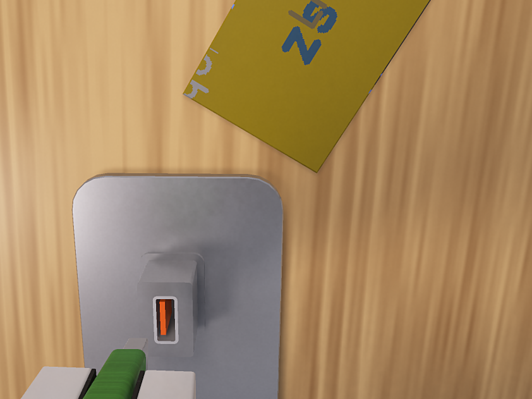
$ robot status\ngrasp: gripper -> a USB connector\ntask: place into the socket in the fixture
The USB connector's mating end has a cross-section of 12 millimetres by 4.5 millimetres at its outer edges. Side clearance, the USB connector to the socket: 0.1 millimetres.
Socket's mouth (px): (165, 320)
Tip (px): (138, 363)
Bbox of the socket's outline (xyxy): [155, 298, 175, 341]
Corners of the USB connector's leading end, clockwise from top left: (128, 337), (148, 337), (147, 390), (128, 390)
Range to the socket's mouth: 13.9 cm
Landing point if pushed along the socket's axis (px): (151, 323)
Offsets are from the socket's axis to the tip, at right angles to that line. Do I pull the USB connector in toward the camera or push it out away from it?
Pull it in toward the camera, 2.1 mm.
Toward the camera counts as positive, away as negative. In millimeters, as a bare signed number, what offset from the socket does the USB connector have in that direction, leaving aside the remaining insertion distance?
-2.1
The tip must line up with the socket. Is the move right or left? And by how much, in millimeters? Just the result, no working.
Right, 3.4 mm
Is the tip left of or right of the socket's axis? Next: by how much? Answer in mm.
Left, 3.4 mm
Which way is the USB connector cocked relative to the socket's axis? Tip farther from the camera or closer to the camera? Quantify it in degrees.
Farther, 14 degrees
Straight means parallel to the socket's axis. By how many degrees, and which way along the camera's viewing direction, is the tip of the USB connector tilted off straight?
14° away from the camera
